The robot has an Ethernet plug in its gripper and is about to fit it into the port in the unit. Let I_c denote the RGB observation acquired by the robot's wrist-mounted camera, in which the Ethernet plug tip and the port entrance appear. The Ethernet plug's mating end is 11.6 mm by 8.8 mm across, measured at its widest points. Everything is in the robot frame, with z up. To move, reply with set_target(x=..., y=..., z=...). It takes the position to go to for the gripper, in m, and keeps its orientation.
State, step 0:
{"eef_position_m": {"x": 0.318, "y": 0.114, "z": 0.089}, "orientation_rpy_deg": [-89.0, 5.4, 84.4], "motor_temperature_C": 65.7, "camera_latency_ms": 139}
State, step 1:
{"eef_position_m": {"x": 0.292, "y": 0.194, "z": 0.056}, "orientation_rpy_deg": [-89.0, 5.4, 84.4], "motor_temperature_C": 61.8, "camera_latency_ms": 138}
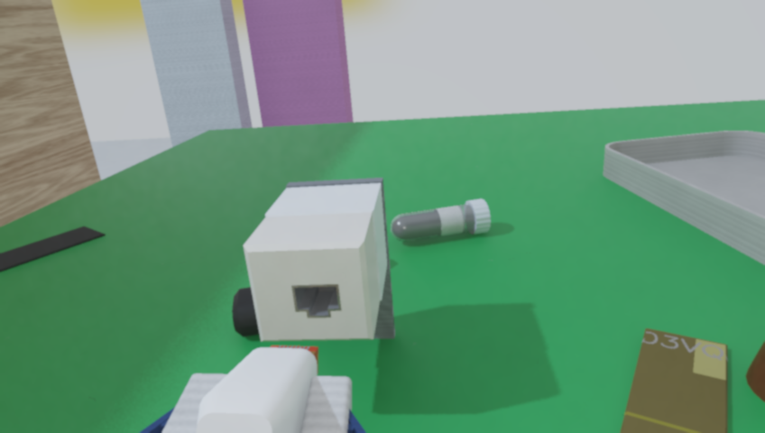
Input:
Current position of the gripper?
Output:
{"x": 0.292, "y": 0.194, "z": 0.056}
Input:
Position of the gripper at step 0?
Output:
{"x": 0.318, "y": 0.114, "z": 0.089}
